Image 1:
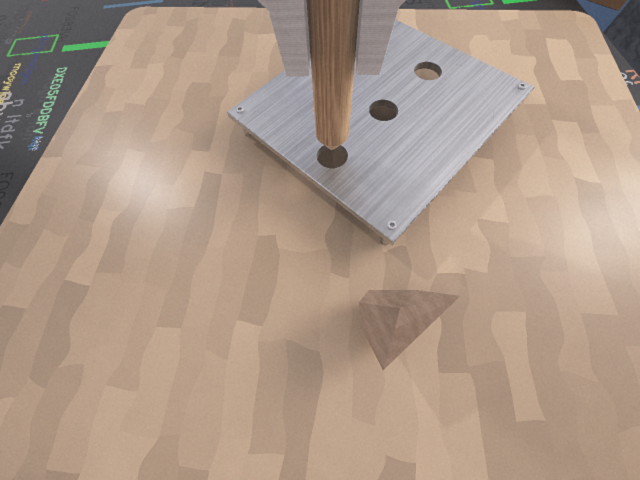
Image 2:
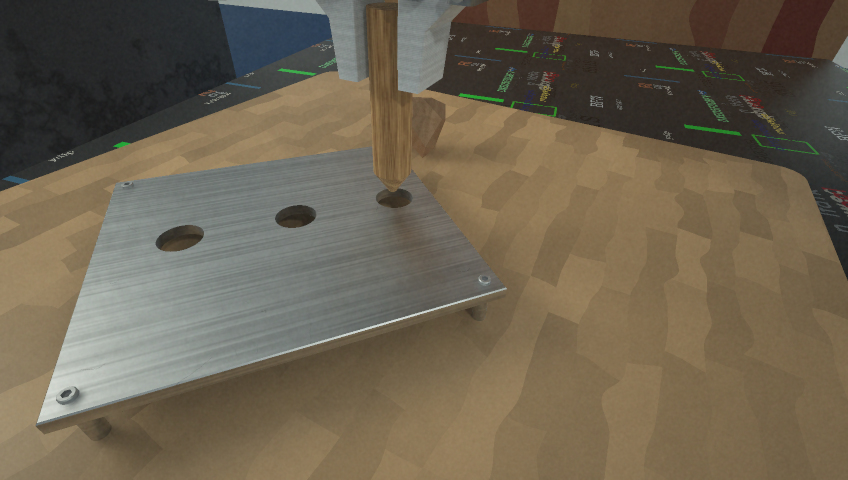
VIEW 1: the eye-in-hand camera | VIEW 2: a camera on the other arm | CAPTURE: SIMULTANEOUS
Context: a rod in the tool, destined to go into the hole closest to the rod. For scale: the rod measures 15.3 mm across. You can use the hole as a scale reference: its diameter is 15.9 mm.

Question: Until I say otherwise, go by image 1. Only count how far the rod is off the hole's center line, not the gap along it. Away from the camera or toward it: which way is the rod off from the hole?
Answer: away
